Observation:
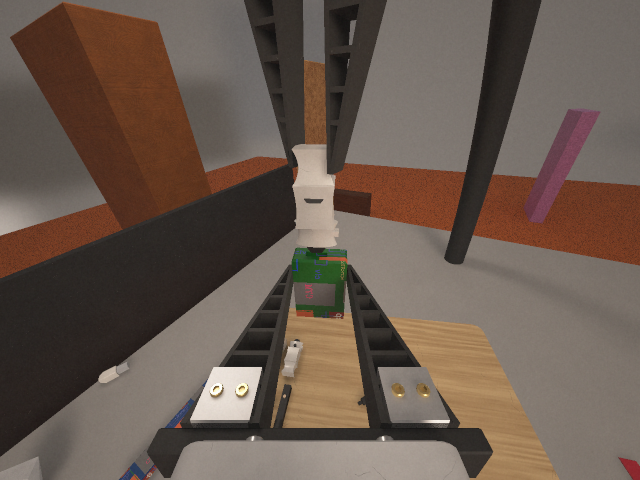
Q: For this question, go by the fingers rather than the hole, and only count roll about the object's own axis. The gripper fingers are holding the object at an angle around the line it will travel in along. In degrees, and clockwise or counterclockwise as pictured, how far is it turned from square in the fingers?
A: 29 degrees, counterclockwise
